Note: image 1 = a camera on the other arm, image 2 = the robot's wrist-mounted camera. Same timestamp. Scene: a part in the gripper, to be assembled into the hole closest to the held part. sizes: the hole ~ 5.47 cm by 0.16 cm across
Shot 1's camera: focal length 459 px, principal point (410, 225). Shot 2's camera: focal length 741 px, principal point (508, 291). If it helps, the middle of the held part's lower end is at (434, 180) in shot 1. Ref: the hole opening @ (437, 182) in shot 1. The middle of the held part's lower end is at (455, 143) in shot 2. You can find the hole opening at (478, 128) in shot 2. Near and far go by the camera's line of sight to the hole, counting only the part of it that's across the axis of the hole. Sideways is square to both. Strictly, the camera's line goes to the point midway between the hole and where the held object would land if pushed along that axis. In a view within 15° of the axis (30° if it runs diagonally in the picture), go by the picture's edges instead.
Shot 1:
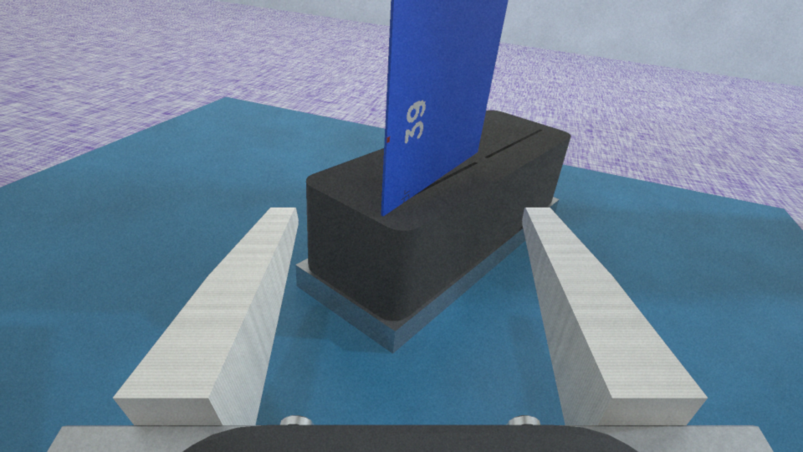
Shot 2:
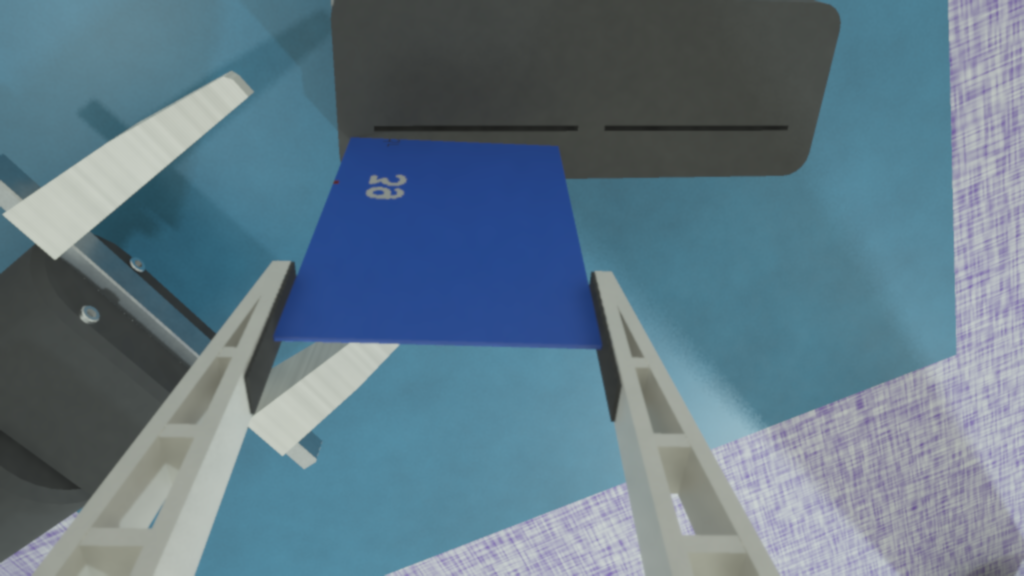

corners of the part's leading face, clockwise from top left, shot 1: (383, 213), (473, 153), (475, 153), (386, 215)
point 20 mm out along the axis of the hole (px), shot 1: (444, 129)
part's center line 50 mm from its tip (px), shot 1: (454, 33)
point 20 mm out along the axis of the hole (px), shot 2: (489, 152)
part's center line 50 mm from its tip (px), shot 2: (448, 236)
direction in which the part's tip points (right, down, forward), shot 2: [-0.03, -0.55, 0.83]
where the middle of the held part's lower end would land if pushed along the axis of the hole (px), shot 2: (453, 138)
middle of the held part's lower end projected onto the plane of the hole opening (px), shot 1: (432, 190)
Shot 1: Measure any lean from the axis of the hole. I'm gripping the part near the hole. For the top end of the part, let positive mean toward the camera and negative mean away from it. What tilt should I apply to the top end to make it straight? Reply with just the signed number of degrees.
-9.2
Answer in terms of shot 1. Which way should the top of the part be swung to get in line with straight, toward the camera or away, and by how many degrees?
Away from the camera, 9.2°
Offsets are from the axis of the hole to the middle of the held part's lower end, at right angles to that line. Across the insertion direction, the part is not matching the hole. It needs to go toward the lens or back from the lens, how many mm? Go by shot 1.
Back from the lens, 7.0 mm.
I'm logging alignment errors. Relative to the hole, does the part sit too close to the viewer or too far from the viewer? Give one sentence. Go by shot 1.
It sits too close to the viewer.
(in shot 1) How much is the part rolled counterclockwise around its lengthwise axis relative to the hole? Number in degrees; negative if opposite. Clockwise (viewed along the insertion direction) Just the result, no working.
0.0
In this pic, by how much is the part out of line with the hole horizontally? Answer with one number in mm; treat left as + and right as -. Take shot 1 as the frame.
+1.2 mm
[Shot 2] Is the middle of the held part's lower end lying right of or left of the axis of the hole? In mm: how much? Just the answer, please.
left, 7.1 mm
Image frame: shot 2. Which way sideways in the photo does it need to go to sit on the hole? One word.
right
